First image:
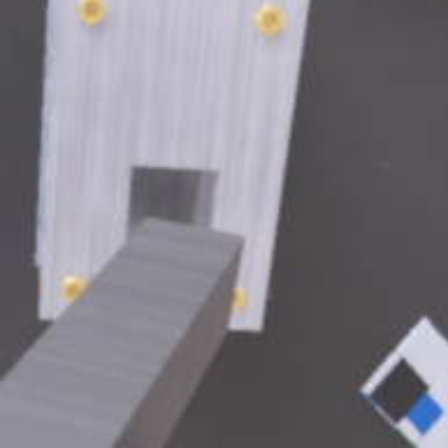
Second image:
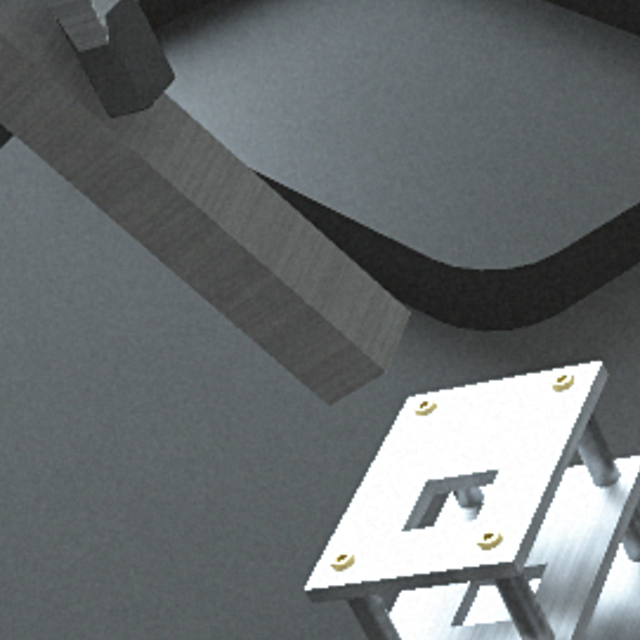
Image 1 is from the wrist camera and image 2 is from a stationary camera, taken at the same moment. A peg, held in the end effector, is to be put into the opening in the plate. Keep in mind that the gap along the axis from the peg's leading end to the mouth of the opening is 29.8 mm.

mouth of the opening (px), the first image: [170, 212]
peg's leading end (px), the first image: [188, 273]
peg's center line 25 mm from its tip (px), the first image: [137, 346]
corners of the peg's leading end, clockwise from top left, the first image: [147, 217], [245, 236], [228, 329], [136, 309]
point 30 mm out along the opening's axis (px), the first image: [192, 258]
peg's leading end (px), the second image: [370, 359]
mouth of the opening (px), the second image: [450, 500]
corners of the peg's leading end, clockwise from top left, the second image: [354, 347], [410, 312], [386, 372], [329, 406]
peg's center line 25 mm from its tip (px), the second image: [252, 256]
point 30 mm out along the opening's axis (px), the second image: [375, 349]
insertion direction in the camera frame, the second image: [0.42, 0.79, 0.44]
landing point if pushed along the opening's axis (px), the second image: [445, 508]
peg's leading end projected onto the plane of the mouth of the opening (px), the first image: [168, 226]
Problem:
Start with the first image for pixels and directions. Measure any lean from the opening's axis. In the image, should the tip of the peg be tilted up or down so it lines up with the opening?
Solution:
down
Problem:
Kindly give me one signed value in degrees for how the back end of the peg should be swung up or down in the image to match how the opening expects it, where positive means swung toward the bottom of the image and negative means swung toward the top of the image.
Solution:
-6°
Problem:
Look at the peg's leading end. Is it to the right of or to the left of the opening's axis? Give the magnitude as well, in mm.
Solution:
left, 0.3 mm
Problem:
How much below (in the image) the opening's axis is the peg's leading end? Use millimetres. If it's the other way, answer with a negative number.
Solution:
2.3
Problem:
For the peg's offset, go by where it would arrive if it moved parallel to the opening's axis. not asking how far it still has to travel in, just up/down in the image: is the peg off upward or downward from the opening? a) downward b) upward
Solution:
a
